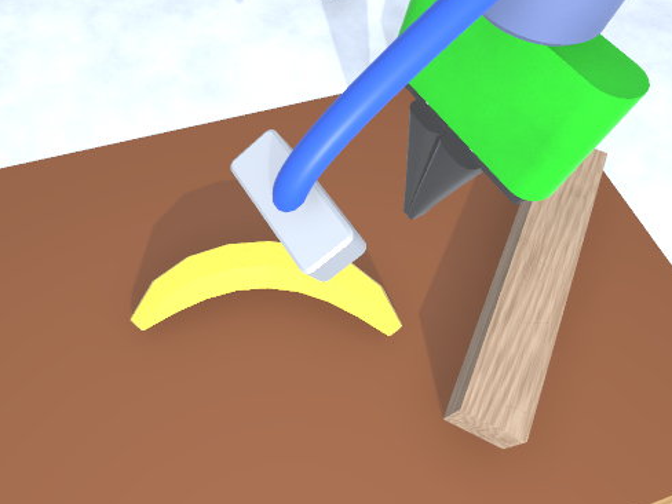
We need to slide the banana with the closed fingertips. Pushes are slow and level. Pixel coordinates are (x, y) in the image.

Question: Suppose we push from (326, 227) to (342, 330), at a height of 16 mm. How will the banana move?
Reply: It slides, and turns clockwise by about 35° (seen from above).

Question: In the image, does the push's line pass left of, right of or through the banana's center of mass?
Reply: Right of it

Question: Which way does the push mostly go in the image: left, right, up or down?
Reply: down
